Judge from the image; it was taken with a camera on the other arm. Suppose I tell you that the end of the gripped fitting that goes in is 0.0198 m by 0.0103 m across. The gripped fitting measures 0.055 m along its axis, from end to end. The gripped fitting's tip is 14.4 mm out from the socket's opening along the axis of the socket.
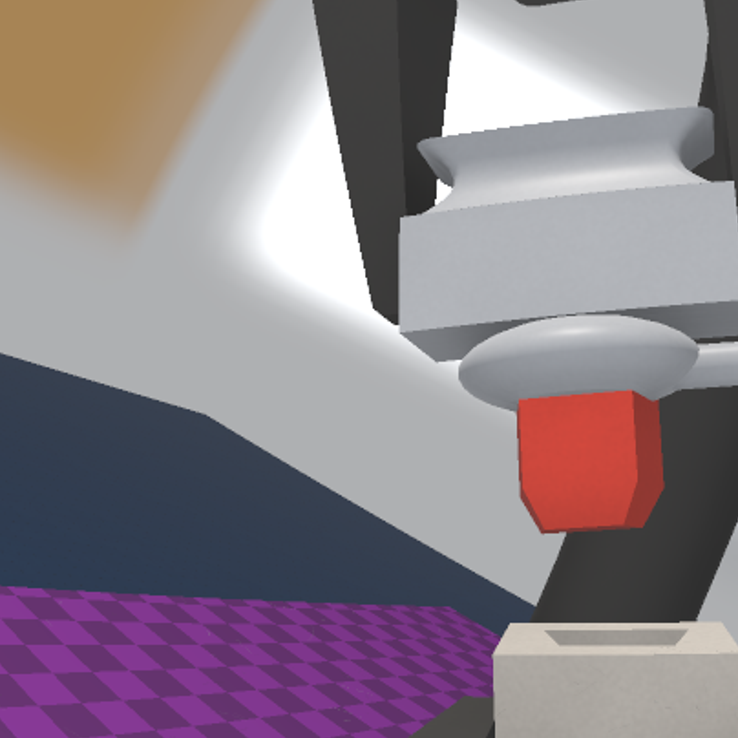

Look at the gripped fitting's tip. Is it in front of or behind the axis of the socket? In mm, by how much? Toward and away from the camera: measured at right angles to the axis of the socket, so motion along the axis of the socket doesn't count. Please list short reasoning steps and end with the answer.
Tip at x=587, y=529, socket at x=616, y=637
Gap along the axis ≈ 14.4 mm
Pushed straight in, it lands at x=588, y=638
Its miss has a component of 0.7 px toward the viewer
Scale that way ≈ 1.52 px/mm
Offset = 0.7 / 1.52 = 0.5 mm
Final answer: in front, 0.5 mm
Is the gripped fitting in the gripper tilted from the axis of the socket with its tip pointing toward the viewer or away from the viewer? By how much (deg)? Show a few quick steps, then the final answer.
If it were straight, the gripped fitting would be seen about 85° from end-on
It's seen about 94° from end-on
Its back end leans 94 - 85 = 9° away from the viewer, so its tip points toward the viewer
Final answer: toward, 9°
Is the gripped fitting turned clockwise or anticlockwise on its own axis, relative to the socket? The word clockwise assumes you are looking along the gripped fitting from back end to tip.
clockwise
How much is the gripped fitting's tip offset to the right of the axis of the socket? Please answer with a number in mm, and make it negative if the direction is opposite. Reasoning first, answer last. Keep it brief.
Tip at x=587, y=529, socket at x=616, y=637
Gap along the axis ≈ 14.4 mm
Pushed straight in, it lands at x=588, y=638
Its miss has a component of 28.3 px to the left
Scale that way ≈ 7.6 px/mm
Offset = 28.3 / 7.6 = 3.7 mm
Final answer: -3.7
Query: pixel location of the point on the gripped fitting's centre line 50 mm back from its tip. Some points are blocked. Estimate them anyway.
x=570, y=175
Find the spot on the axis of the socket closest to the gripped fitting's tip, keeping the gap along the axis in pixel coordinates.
x=616, y=528
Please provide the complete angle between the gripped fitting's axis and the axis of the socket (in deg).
9°
